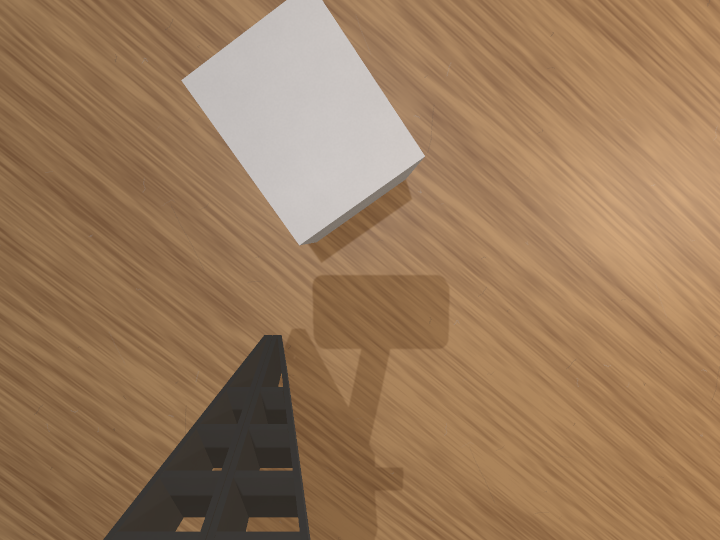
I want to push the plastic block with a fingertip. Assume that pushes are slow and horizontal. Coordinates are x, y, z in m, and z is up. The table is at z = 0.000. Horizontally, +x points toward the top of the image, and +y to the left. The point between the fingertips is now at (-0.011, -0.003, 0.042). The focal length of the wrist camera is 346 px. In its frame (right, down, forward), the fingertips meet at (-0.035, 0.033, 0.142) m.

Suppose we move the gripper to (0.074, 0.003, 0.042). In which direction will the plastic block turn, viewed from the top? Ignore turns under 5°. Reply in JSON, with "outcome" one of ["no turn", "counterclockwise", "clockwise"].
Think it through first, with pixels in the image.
The push goes from (275, 351) to (253, 137).
In the image, it goes mostly up.
The center of mass is at (314, 138). Projected to the push's height, it's at (308, 127).
The push's line passes left of the center of mass.
Pushing up, left of the center of mass, turns it clockwise.
Answer: {"outcome": "clockwise"}
